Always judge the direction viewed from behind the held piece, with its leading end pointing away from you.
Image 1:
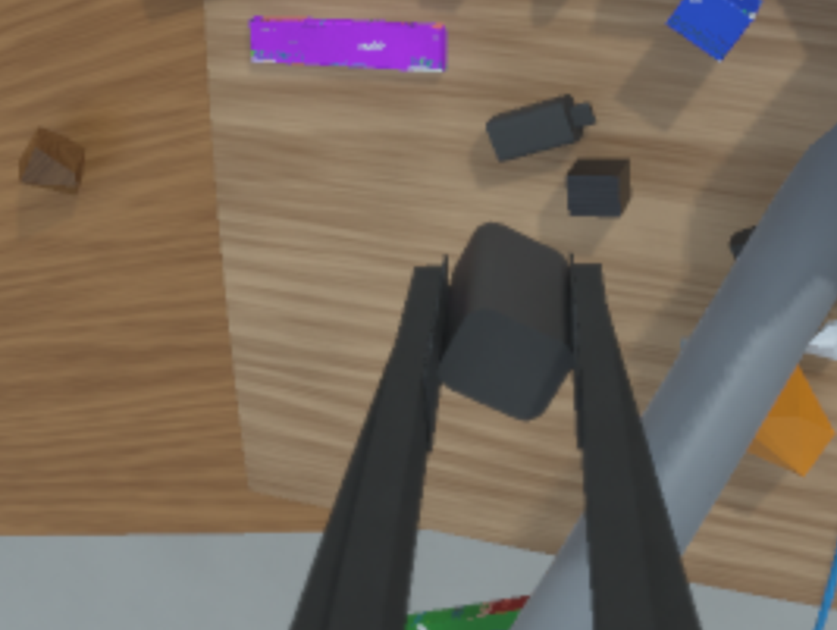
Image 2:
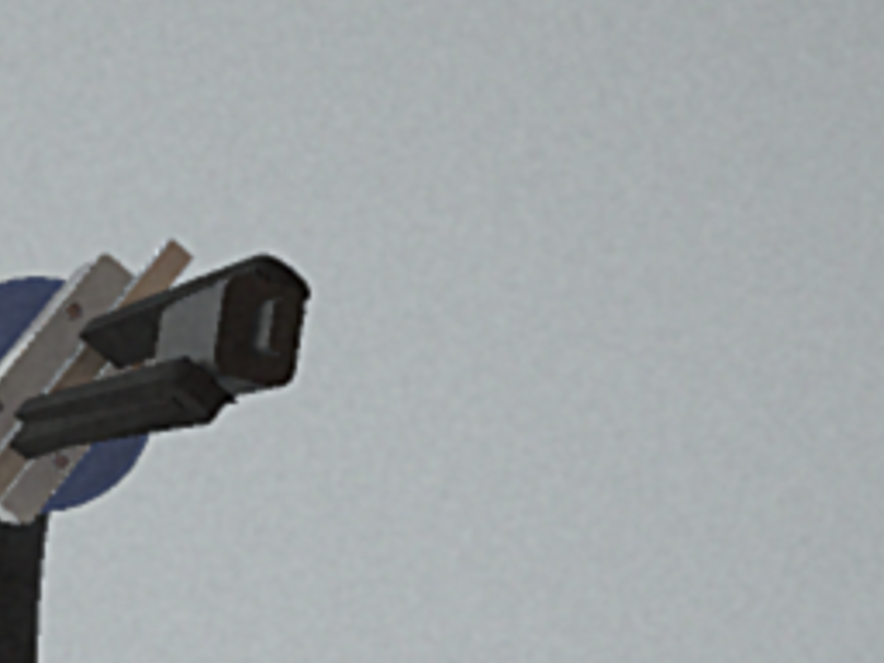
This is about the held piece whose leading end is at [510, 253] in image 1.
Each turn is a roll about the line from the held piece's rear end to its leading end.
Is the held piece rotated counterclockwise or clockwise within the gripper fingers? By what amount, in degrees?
clockwise, 28.9°
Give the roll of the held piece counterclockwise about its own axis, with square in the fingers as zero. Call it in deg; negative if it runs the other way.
-28.9
